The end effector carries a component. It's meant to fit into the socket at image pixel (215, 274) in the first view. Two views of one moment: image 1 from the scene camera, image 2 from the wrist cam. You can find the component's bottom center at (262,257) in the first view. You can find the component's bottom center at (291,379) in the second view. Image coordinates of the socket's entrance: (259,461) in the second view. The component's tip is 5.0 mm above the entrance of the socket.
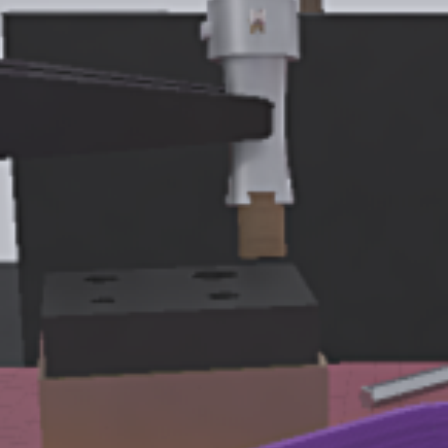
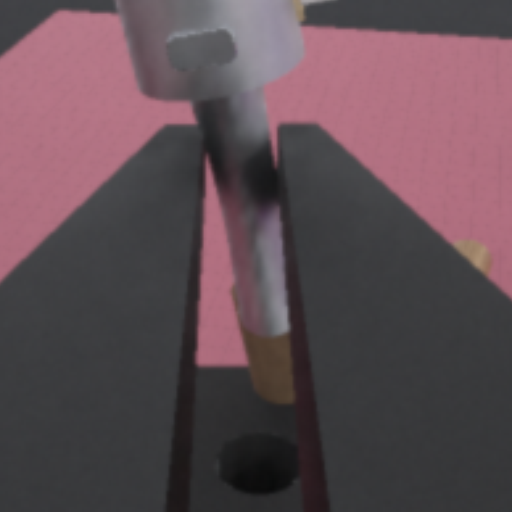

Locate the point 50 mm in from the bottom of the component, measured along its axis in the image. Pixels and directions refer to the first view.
(254,67)
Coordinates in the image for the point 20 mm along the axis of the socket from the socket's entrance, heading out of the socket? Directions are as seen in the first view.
(212,199)
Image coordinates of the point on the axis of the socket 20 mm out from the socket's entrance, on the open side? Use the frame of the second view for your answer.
(259,345)
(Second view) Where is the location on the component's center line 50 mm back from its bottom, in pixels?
(224,80)
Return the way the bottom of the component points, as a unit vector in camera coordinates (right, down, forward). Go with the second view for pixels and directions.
[0.20, 0.92, 0.34]
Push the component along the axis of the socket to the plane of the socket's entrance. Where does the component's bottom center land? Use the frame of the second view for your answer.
(291,405)
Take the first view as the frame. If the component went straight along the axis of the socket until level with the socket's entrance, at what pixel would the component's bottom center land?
(263,275)
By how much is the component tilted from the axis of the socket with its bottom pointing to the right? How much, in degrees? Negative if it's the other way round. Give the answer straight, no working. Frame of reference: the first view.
0.4
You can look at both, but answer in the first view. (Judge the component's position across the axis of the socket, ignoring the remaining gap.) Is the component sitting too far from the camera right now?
No
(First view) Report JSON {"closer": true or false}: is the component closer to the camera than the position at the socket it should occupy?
{"closer": true}
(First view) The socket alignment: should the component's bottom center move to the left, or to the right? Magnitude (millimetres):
left, 12.7 mm
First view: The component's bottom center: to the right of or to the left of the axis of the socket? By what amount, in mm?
right, 12.7 mm
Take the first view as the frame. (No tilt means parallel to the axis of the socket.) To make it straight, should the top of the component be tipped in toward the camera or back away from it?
It should be tipped 11.3 degrees in toward the camera.
